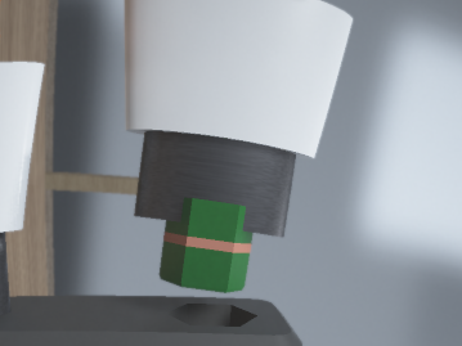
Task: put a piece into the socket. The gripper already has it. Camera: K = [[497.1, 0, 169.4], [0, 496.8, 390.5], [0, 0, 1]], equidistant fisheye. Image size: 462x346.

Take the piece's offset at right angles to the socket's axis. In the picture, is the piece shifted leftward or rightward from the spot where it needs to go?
It's shifted leftward.
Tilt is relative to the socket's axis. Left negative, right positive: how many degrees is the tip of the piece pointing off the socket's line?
-6°
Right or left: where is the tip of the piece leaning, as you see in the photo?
left
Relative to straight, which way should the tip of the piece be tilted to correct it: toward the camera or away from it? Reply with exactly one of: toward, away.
away
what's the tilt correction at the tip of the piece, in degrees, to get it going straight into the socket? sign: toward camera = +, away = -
-5°
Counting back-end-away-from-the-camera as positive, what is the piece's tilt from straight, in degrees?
5 degrees
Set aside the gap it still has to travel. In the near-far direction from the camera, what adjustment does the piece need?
Move it nearer the camera.
